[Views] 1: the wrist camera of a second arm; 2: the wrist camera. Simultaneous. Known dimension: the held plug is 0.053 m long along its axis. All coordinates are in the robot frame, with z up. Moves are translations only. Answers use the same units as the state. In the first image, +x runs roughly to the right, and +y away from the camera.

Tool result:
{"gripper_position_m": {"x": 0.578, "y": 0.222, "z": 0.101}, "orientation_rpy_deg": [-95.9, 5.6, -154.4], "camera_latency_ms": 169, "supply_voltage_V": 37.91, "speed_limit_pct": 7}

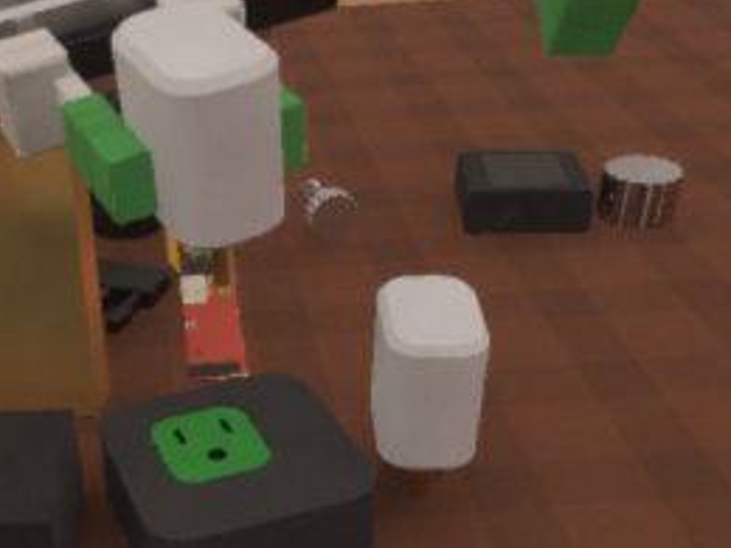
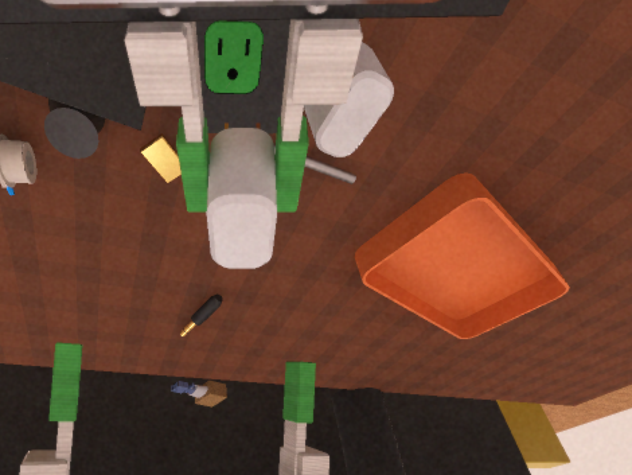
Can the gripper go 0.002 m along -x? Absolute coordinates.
{"x": 0.576, "y": 0.222, "z": 0.101}
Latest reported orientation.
[-95.9, 5.6, -154.4]
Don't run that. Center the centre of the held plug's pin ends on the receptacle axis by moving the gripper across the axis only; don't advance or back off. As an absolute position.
{"x": 0.575, "y": 0.230, "z": 0.101}
